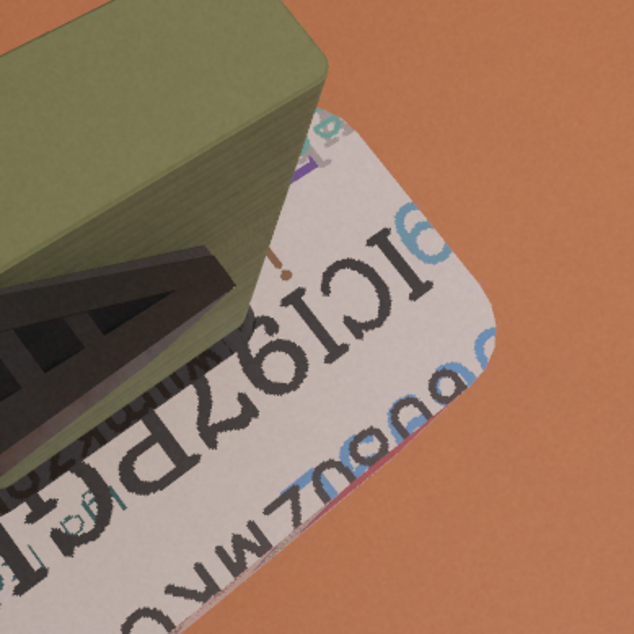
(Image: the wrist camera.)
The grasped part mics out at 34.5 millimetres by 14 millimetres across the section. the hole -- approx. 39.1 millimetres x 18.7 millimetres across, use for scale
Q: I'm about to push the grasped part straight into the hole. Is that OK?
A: Yes. It's lined up and straight, so guide it straight in.

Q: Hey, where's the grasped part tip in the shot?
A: (97, 356)

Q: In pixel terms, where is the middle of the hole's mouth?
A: (87, 364)

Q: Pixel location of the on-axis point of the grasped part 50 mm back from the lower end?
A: (91, 214)

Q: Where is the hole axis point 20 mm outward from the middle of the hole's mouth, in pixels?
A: (84, 318)

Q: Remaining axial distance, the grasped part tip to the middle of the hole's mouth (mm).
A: Can't tell exactly from nearly end-on: roughly 0 to 2 mm. A look from the side would settle it.

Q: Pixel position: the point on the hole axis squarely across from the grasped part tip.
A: (87, 363)

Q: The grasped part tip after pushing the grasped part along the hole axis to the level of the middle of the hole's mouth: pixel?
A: (97, 357)
